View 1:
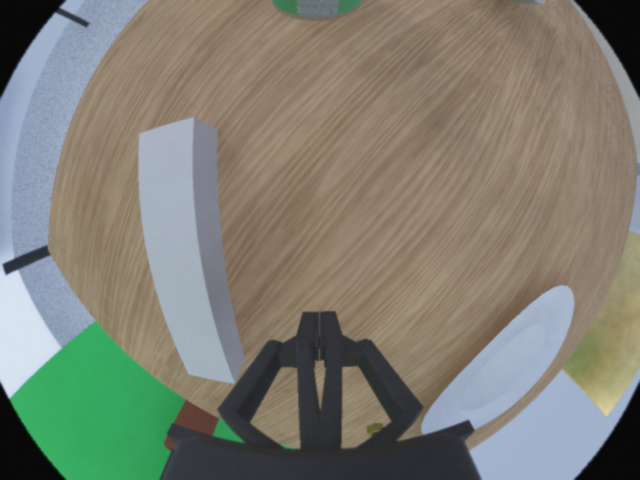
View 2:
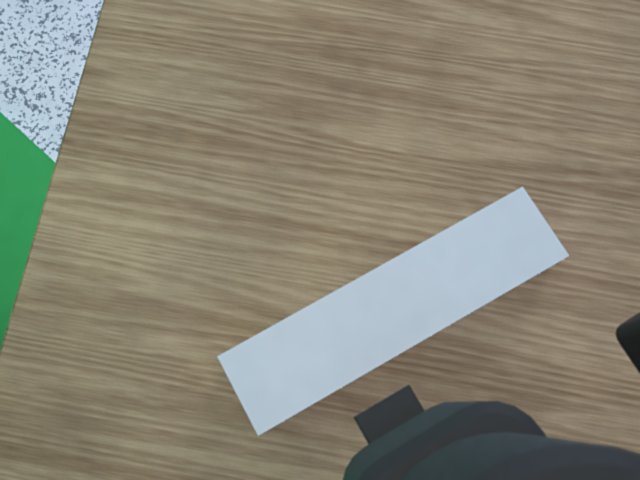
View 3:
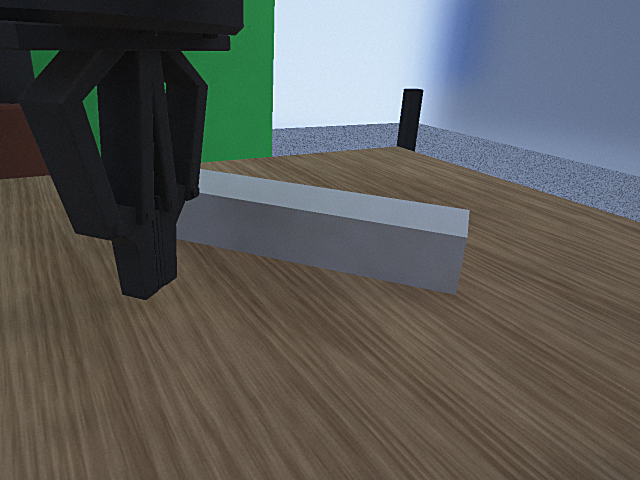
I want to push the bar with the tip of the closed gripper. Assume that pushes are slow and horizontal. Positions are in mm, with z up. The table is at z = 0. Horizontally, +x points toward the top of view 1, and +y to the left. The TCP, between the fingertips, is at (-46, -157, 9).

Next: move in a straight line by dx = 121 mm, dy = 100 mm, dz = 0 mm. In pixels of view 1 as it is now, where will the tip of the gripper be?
(160, 132)

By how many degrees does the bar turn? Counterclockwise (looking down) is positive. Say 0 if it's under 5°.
25

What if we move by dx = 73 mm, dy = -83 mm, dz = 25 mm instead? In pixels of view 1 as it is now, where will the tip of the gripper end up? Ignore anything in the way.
(483, 209)
